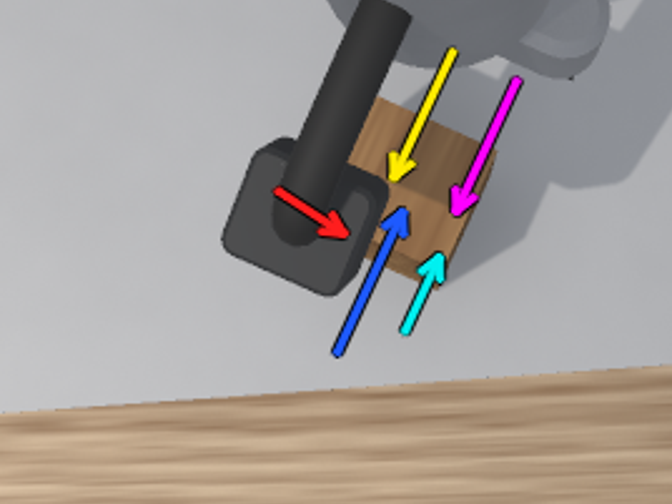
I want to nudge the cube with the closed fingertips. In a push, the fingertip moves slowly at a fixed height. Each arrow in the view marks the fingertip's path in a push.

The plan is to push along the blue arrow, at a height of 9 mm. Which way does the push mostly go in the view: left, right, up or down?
up

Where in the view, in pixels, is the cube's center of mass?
(407, 195)

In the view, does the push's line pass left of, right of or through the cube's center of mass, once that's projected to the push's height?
Through it

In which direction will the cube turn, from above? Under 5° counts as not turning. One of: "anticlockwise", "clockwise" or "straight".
straight
